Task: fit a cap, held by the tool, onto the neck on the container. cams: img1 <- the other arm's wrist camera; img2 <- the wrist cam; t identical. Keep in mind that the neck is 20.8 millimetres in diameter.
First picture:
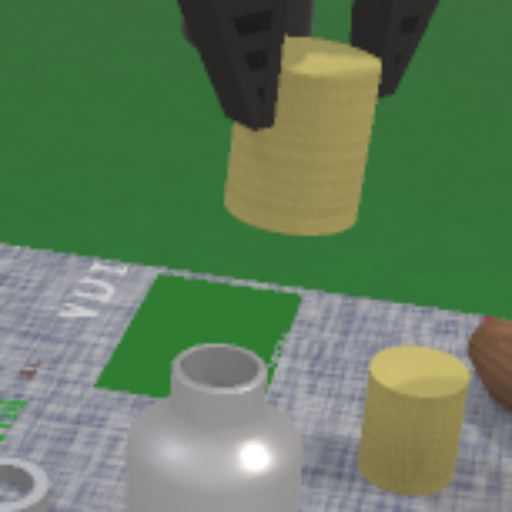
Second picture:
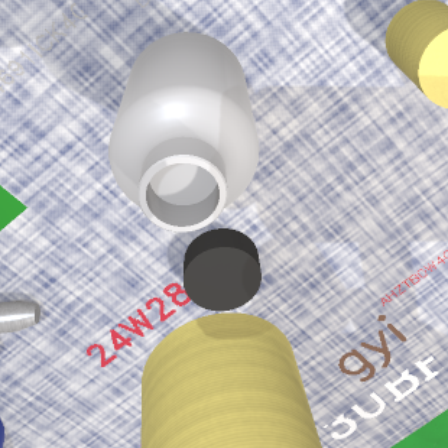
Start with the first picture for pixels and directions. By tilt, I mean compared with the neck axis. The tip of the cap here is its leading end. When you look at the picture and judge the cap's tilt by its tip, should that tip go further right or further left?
The tip should go further right.
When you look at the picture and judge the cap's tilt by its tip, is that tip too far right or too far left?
The tip is too far left.
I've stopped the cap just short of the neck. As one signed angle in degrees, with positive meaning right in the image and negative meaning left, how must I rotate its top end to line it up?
-3.4°
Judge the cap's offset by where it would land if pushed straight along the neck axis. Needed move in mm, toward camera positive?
-3.7 mm
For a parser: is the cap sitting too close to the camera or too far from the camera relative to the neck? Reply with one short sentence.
It is too close to the camera.
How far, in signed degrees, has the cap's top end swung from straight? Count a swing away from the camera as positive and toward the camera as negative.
+3.5°
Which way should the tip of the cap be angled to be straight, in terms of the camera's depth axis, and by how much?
Away from the camera, 3.5°
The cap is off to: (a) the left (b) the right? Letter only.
b
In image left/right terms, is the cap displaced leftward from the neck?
No
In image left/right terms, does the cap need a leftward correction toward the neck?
Yes
